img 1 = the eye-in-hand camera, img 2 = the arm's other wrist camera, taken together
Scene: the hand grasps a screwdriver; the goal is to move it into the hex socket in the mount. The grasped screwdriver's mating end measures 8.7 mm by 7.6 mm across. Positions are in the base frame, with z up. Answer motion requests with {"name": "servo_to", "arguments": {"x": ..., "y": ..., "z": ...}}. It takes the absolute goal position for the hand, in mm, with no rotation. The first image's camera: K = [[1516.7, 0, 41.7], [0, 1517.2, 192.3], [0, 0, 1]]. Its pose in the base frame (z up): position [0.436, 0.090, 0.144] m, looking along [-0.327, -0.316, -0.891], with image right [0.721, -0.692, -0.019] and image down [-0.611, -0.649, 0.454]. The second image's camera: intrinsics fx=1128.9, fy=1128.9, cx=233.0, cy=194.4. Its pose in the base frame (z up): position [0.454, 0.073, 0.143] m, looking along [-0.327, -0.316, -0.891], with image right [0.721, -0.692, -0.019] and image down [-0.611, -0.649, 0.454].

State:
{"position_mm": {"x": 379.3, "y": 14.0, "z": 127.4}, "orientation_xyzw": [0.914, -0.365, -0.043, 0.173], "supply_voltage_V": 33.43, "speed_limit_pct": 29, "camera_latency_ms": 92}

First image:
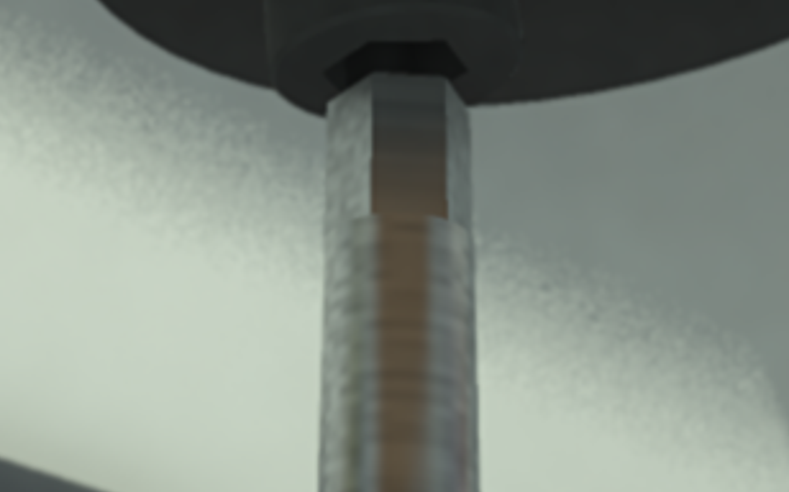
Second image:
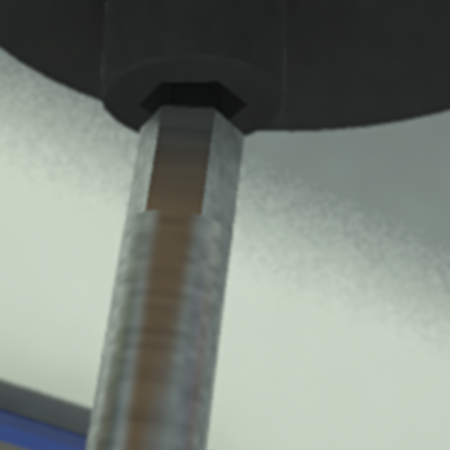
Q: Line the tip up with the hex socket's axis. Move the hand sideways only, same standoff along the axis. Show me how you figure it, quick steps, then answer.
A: Now at {"x": 379.3, "y": 14.0, "z": 127.4}
Move by {"x": -0.1, "y": 0.0, "z": 0.0}
x: 379.3 - 0.1 = 379.2
y: 14.0 + 0.0 = 14.0
z: 127.4 + 0.0 = 127.4
So: {"name": "servo_to", "arguments": {"x": 379.2, "y": 14.0, "z": 127.4}}
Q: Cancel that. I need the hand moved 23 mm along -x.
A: {"name": "servo_to", "arguments": {"x": 356.3, "y": 14.0, "z": 127.4}}
